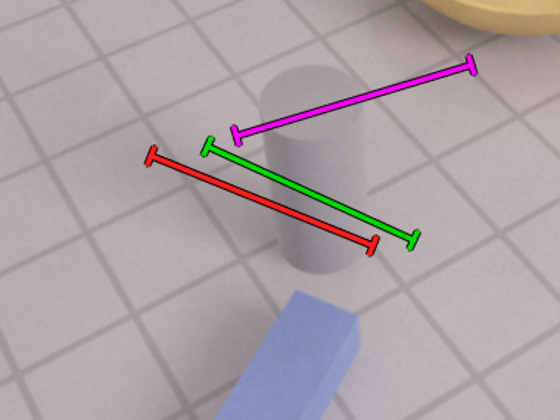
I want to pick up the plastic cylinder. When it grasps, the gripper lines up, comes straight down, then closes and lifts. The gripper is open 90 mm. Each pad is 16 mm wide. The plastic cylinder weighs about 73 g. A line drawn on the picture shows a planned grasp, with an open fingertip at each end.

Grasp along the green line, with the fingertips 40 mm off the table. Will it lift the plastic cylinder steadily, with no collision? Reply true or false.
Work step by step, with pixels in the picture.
Open fingertips: (207, 146) and (413, 240)
Way in: clear.
The fingers overlap it by 39 mm from their tips.
Width at the pads: 35 mm
Once gripped, the pads press on it head-on.
Weight: about 73 g
Center of mass: (317, 174), 10 mm horizontally from the middle of where it's gripped
The pads can hold that.
Answer: true
